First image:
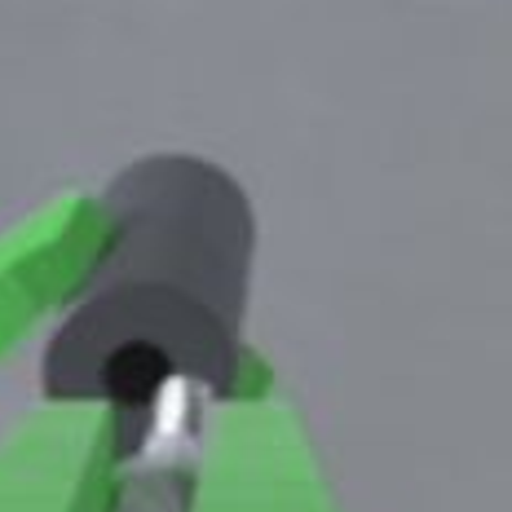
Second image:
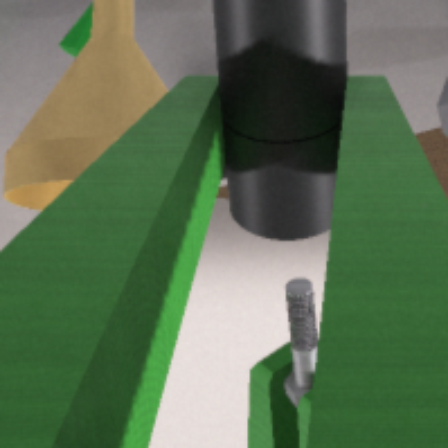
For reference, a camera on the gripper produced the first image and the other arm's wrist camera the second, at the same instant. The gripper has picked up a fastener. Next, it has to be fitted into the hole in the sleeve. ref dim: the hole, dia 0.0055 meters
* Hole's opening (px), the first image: (137, 375)
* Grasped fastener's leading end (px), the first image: (185, 402)
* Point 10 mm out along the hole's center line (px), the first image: (126, 423)
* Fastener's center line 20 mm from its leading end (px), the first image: (163, 507)
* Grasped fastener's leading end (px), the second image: (298, 286)
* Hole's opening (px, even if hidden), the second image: (289, 205)
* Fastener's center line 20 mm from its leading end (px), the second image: (308, 386)
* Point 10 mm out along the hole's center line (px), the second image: (293, 268)
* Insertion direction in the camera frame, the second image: [-0.01, -0.85, -0.53]
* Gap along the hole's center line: 19 mm
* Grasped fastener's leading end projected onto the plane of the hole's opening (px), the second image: (292, 173)
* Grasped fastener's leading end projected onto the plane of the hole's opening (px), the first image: (202, 313)
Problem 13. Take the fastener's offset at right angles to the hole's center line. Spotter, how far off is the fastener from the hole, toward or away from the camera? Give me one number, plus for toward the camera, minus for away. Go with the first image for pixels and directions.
+6 mm
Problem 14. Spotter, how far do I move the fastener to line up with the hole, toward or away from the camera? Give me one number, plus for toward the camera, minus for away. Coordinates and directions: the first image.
-6 mm
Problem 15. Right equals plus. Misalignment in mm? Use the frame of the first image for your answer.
4 mm
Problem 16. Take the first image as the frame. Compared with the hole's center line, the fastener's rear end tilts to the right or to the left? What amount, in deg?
Left, 0.5°
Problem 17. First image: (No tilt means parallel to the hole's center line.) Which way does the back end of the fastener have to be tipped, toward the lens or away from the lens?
Away from the lens
